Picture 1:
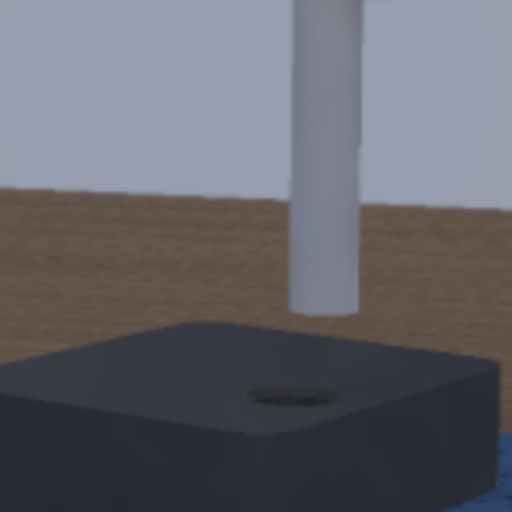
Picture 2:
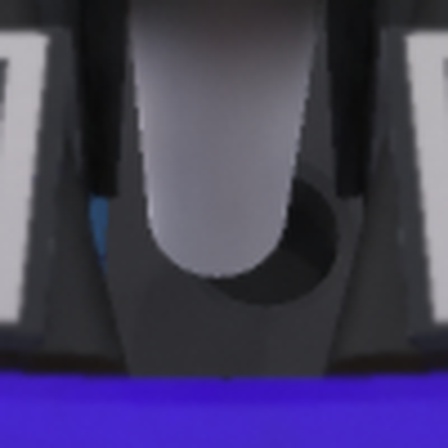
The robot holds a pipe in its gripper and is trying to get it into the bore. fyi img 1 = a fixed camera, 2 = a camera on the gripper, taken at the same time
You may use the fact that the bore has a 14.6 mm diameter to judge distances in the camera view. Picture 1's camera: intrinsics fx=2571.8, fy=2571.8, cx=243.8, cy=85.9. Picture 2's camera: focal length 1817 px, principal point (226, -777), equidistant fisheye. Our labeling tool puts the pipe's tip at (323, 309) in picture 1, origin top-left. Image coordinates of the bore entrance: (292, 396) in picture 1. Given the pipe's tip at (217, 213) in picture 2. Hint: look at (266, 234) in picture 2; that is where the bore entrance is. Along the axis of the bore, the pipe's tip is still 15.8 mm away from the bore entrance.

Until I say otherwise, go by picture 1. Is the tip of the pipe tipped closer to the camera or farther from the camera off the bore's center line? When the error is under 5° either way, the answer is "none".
none
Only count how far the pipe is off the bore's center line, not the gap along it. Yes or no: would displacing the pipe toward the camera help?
No
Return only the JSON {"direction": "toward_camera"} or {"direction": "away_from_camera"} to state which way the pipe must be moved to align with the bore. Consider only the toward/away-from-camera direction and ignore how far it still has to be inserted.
{"direction": "away_from_camera"}
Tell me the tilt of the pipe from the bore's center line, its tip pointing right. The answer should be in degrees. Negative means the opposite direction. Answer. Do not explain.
0
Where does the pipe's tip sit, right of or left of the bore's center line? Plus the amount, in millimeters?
right, 5.2 mm
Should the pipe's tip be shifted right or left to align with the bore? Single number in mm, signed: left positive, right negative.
5.2
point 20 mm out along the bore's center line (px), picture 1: (294, 284)
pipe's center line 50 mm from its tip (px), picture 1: (327, 26)
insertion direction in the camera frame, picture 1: [-0.02, 1.00, 0.08]
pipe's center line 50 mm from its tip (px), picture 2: (223, 27)
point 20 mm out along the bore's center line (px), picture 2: (272, 180)
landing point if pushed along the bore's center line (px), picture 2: (216, 252)
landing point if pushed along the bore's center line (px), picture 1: (321, 398)
